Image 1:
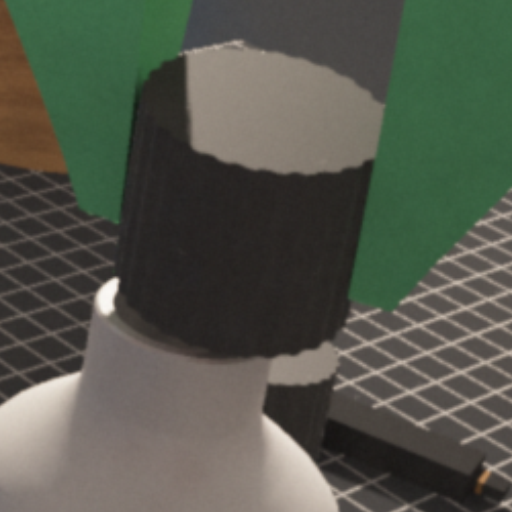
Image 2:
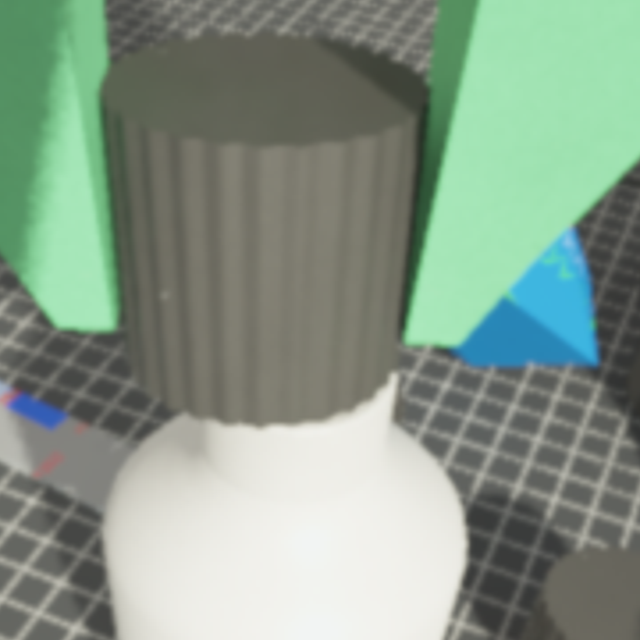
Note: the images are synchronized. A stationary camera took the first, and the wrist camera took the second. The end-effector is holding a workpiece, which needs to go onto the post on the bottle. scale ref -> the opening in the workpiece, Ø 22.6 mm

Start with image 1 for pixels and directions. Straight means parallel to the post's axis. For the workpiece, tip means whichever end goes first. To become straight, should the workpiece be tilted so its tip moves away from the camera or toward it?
It should be tilted so its tip moves toward the camera.
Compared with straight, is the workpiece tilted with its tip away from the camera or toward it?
It's tilted with its tip away from the camera.
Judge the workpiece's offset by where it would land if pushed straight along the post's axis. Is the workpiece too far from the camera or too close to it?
Too far from the camera, by 2.2 mm.
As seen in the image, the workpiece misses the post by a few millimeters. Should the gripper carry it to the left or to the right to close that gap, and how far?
To the left, 4.4 mm
